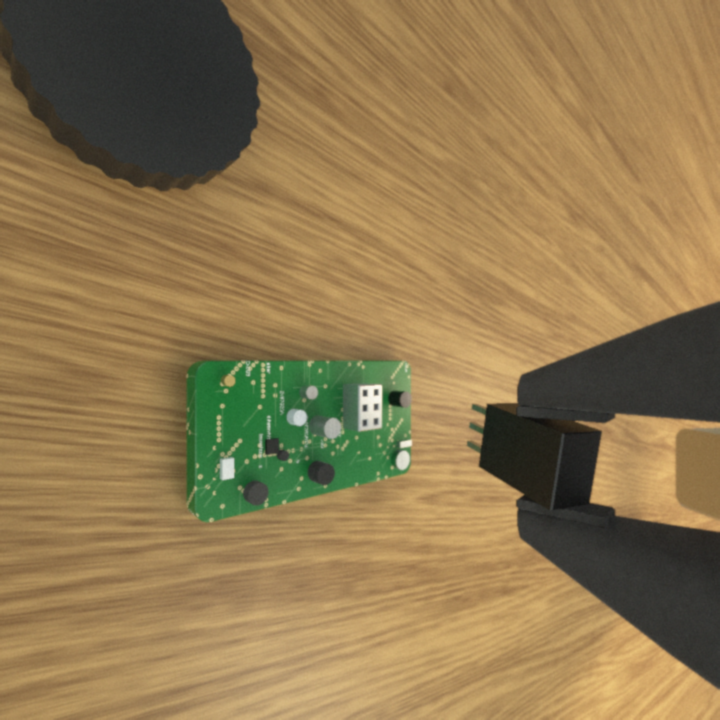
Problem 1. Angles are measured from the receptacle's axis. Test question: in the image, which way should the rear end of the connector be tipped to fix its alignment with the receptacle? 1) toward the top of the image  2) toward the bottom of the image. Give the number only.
1

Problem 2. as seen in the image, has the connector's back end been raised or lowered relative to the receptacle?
it's been lowered.

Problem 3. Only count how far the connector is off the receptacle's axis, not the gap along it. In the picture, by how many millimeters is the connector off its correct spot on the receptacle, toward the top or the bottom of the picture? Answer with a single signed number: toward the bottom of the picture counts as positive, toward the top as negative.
+0.9 mm

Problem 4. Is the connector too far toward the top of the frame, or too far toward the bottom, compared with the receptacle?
Too far toward the bottom

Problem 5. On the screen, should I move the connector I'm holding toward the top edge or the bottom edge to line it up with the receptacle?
top

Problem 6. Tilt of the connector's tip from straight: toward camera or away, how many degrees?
Away, 16°

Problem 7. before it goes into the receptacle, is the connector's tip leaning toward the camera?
no

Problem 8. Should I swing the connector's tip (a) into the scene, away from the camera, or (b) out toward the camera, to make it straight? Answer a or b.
b

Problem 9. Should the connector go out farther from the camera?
No

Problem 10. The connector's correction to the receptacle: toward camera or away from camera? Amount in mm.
Toward camera, 1.2 mm.

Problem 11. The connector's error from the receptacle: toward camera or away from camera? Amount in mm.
Away from camera, 1.2 mm.
